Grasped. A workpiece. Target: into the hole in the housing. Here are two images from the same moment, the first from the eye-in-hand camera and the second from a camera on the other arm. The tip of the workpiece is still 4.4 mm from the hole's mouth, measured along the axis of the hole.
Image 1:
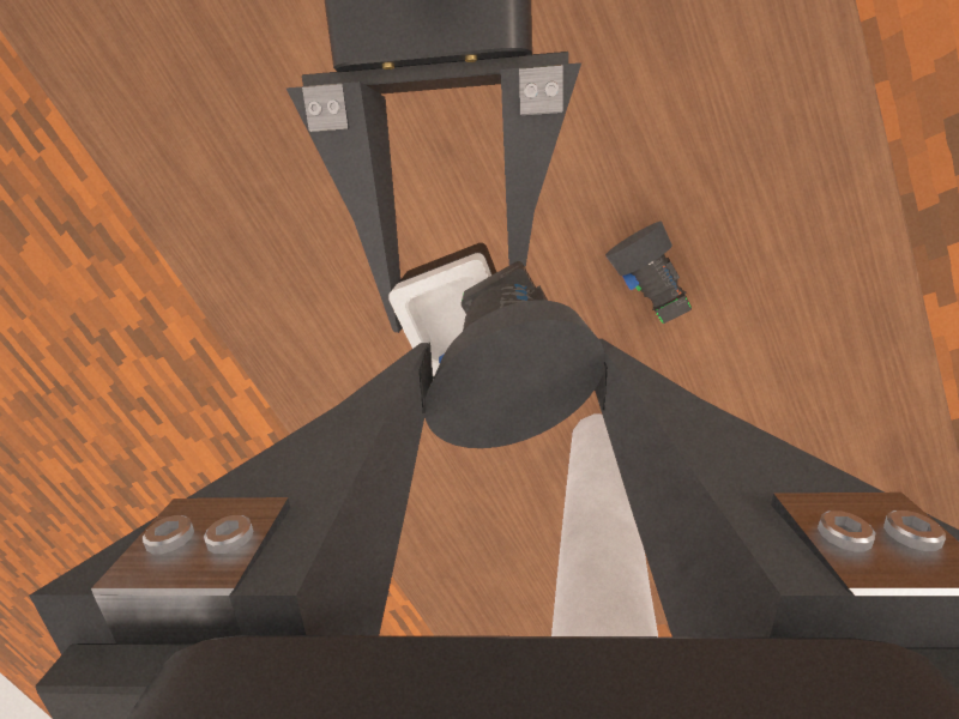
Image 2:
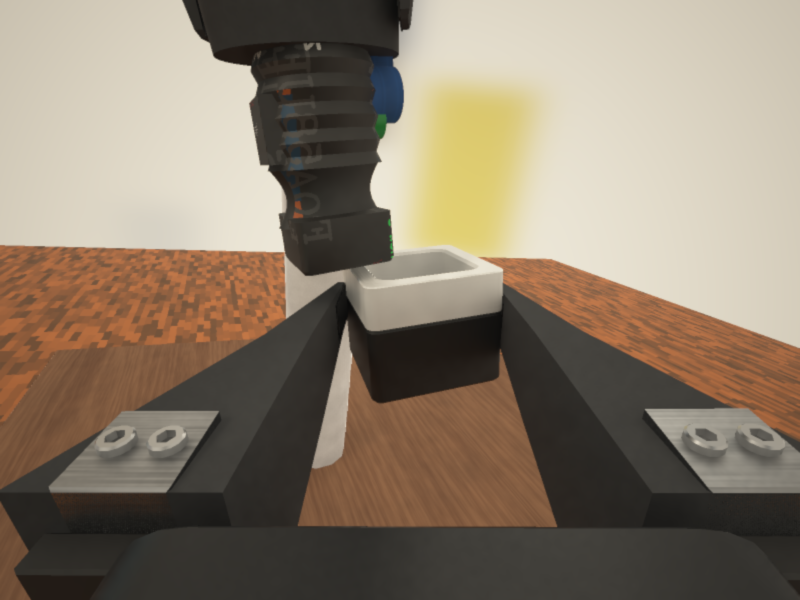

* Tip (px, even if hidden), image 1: (506, 303)
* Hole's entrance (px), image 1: (452, 321)
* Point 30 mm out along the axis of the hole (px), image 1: (444, 346)
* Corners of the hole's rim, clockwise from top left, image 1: (404, 301), (472, 275), (499, 341), (433, 364)
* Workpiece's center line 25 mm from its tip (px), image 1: (507, 321)
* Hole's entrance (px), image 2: (415, 262)
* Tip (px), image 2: (338, 259)
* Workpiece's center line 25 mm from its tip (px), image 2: (328, 183)
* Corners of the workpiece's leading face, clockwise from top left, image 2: (287, 258), (362, 245), (393, 260), (306, 277)
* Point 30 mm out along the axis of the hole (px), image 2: (412, 176)
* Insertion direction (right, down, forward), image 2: [0.05, 0.94, 0.33]
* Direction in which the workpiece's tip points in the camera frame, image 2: [0.07, 0.94, 0.34]
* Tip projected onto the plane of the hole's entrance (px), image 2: (339, 271)
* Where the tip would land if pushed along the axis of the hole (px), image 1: (506, 300)
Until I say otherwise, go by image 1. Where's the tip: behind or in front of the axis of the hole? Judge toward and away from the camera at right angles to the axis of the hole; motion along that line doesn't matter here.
In front
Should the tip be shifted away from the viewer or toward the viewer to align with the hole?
Away
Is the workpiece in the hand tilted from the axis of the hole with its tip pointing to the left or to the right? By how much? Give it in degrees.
1.3° left
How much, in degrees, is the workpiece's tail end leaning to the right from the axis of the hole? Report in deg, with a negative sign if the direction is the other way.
+1.3
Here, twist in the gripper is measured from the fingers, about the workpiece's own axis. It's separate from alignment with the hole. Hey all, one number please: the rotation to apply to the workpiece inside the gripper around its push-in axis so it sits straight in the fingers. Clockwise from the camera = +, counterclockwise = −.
28.2°
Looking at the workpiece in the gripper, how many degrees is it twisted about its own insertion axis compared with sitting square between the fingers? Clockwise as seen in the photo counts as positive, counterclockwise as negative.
-28.2°
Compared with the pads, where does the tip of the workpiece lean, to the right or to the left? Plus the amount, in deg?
0.0°
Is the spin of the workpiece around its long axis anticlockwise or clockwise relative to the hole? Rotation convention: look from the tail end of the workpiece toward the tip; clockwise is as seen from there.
Anticlockwise
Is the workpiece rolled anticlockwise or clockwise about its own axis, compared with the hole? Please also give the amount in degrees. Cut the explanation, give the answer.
8.7° anticlockwise
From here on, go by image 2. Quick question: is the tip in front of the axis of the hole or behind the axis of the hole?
In front
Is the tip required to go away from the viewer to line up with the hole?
Yes
